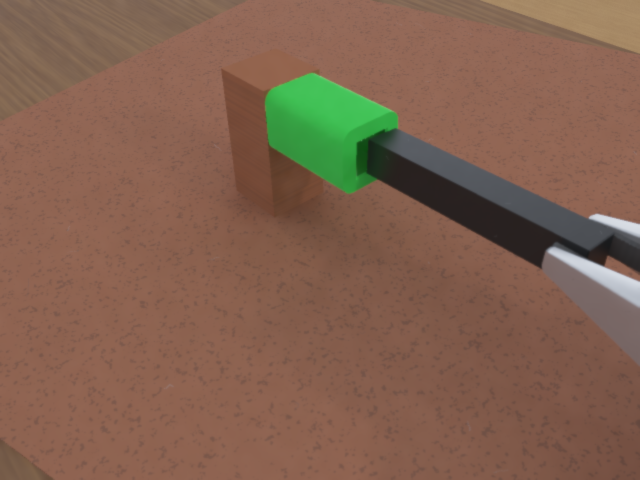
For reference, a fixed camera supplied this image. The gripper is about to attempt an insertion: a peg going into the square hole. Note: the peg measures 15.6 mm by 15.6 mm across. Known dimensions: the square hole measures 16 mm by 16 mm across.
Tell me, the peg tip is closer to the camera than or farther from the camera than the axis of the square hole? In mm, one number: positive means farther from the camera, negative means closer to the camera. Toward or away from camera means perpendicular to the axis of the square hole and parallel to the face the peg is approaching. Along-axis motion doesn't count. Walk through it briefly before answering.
Leading end at [380, 150], square hole at [371, 153]
Gap along the axis ≈ 0.3 mm
Pushed straight in, it lands at [379, 149]
Its miss has a component of 5.1 px farther from the camera
Scale that way ≈ 1.47 px/mm
Offset = 5.1 / 1.47 = 3.5 mm
So: 3.5

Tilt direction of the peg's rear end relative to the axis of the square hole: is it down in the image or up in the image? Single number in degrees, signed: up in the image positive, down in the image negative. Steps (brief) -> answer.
Leading end at [380, 150]
50 mm back along its center line: [477, 199]
If it were straight, that would be at [476, 201]
The difference has a component of 2.3 px up in the image
At about 2.77 px/mm, that's 2.3 / 2.77 = 0.8 mm
Its rear end leans asin(0.8 / 50) = 1° that way, so its leading end points down in the image
So: 1
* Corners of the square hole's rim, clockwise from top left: [357, 143], [386, 129], [385, 163], [357, 177]
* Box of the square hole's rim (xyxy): [357, 129, 386, 177]
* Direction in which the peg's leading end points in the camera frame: [-0.66, -0.44, 0.61]
